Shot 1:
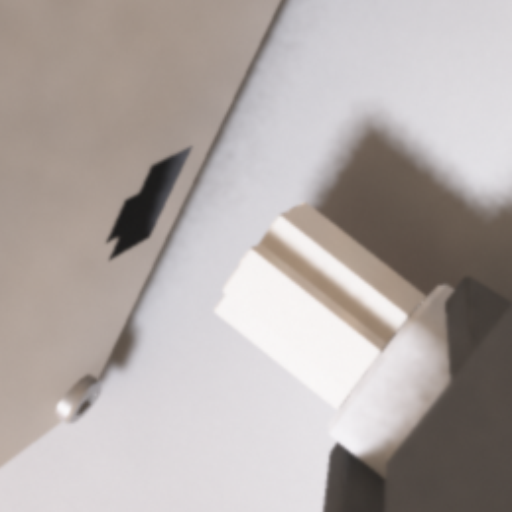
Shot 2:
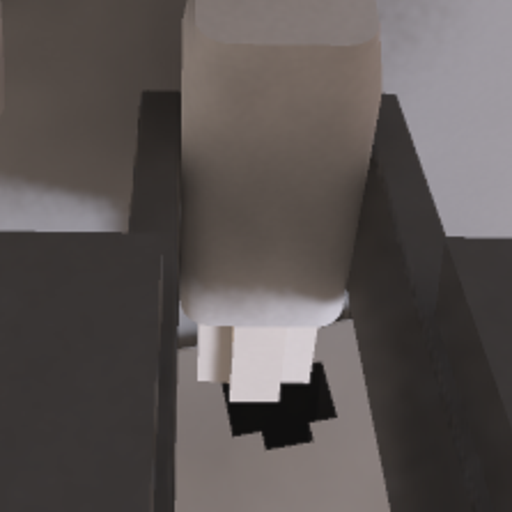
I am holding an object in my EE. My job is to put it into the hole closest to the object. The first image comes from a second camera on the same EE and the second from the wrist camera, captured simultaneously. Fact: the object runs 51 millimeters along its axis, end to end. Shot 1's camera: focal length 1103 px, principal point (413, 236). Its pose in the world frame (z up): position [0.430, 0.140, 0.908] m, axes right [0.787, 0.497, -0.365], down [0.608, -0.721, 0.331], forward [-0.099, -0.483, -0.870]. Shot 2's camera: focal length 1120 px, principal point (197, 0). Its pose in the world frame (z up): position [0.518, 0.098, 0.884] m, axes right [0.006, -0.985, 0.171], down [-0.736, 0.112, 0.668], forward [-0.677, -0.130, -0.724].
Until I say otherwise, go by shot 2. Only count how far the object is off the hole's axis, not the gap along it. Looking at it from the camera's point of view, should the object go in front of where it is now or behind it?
behind
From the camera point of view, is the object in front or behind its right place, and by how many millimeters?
In front, 2 mm
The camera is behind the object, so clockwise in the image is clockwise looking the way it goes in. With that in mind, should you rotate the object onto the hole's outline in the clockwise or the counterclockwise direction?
Rotate it in the counterclockwise direction.
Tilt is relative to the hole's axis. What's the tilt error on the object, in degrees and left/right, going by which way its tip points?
3° left
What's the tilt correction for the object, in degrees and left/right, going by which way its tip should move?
3° right
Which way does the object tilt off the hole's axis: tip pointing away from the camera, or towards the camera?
Towards
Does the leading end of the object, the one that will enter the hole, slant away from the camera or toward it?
toward
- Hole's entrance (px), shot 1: (150, 203)
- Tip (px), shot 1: (258, 254)
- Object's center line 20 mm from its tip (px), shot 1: (426, 387)
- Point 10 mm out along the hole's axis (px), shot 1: (231, 263)
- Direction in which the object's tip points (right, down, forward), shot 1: [-0.79, -0.61, 0.08]
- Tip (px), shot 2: (251, 354)
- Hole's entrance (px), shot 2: (278, 398)
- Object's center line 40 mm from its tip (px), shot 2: (275, 93)
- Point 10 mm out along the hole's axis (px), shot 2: (279, 353)
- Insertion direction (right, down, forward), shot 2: [0.03, 0.73, 0.68]
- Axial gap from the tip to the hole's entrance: 12 mm
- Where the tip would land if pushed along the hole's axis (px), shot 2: (251, 410)
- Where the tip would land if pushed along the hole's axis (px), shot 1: (157, 180)
